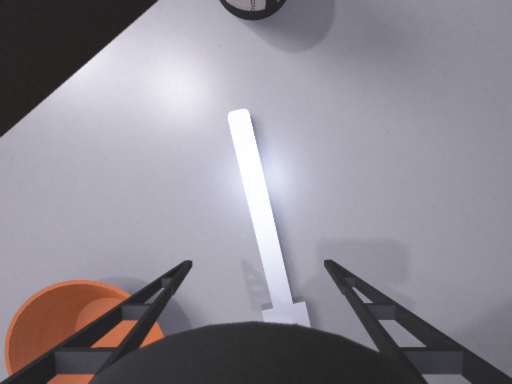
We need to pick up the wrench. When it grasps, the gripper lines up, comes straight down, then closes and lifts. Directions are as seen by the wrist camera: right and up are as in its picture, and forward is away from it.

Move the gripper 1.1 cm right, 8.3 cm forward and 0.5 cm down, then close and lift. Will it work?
Yes

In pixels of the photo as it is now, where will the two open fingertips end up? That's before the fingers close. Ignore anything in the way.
[226, 244] and [313, 243]

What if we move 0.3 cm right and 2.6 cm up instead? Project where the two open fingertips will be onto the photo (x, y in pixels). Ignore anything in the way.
[197, 220] and [328, 219]

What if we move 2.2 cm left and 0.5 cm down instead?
[156, 271] and [287, 270]

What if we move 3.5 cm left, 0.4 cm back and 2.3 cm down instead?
[132, 304] and [266, 304]

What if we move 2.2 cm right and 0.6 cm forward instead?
[228, 260] and [355, 260]
